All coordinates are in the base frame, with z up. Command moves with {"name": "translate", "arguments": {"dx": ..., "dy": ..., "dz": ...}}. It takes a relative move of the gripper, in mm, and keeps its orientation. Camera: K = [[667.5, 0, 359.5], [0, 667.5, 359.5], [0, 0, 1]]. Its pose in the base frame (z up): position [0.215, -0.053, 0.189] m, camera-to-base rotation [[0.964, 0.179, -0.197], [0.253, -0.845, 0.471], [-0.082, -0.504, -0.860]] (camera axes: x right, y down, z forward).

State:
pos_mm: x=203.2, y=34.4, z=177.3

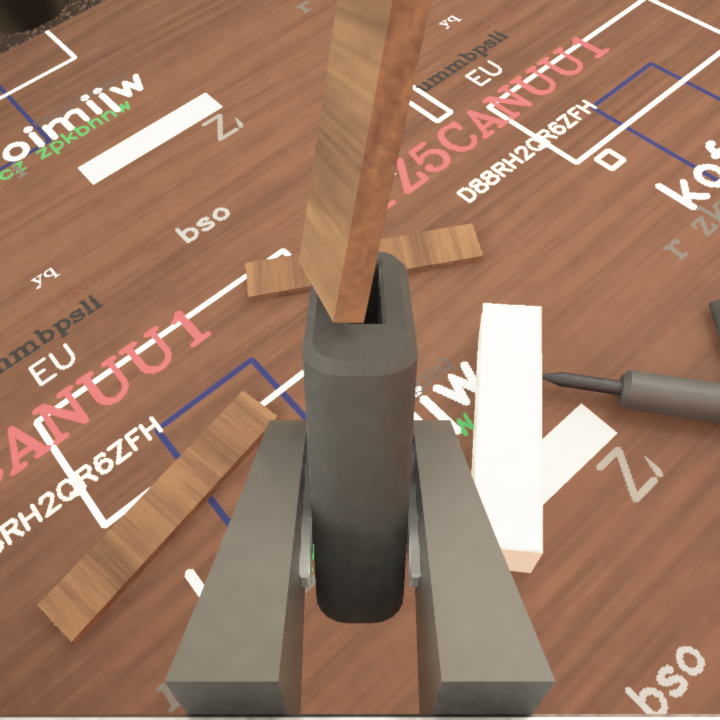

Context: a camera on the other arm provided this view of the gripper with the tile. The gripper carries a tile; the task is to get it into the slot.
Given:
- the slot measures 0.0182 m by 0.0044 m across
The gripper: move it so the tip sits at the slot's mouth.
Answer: {"name": "translate", "arguments": {"dx": 3.3, "dy": 4.8, "dz": -5.0}}
